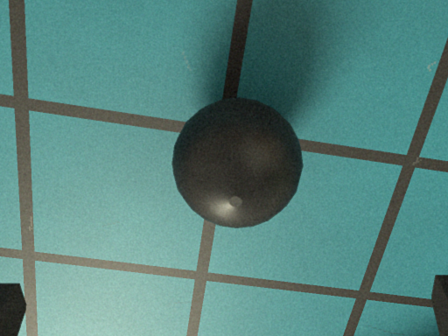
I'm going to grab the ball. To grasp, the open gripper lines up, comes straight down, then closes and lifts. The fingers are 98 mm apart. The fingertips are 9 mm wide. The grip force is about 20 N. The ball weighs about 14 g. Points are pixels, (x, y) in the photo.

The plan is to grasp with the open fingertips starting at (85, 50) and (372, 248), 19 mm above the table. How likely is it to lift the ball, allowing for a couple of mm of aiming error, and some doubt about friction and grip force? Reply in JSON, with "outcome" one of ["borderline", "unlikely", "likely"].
{"outcome": "likely"}
